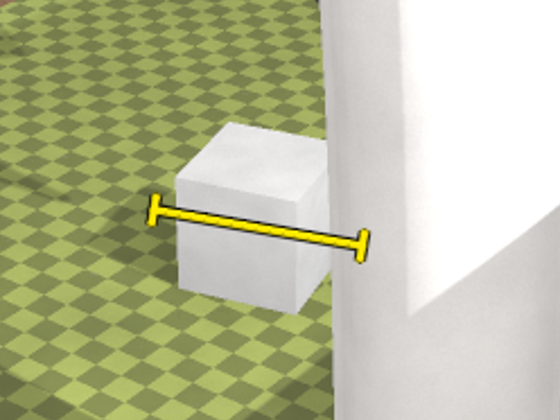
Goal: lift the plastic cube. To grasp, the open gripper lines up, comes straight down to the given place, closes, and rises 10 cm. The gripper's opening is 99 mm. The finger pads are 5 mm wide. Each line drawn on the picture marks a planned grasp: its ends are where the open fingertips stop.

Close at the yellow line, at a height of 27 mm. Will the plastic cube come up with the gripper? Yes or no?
Yes
